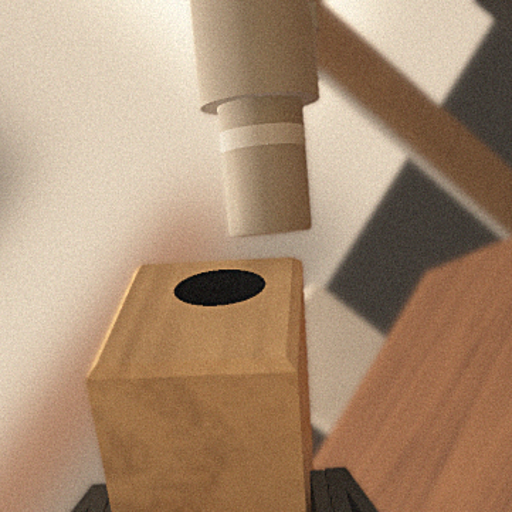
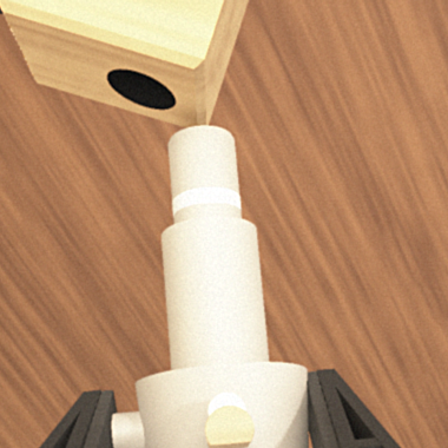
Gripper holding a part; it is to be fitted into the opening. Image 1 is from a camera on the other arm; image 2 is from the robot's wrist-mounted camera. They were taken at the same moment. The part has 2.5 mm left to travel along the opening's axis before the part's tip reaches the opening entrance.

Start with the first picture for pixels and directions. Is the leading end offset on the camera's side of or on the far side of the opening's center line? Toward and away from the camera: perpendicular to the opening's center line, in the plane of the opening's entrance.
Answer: far side
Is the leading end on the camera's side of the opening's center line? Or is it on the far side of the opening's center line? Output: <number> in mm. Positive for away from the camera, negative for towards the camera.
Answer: 9.2
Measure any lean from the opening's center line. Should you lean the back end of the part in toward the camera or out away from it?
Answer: toward
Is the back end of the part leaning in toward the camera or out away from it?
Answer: away
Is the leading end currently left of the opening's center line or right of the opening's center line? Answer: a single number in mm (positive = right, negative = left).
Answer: 6.7
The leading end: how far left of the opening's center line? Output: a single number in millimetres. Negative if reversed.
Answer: -6.7
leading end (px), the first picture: (270, 233)
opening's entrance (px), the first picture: (219, 286)
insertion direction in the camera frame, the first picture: [0.08, 0.84, 0.54]
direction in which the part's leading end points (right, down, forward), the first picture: [0.09, 0.98, 0.19]
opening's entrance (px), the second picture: (141, 90)
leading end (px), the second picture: (201, 141)
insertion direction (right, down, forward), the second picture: [0.29, -0.95, 0.13]
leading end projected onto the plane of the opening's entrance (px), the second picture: (205, 126)
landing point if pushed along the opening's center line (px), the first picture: (272, 253)
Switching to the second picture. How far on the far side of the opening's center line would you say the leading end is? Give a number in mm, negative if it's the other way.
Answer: 3.6
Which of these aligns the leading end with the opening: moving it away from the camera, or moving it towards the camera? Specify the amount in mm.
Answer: 3.6 mm towards
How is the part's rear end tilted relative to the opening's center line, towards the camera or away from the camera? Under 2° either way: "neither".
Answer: towards
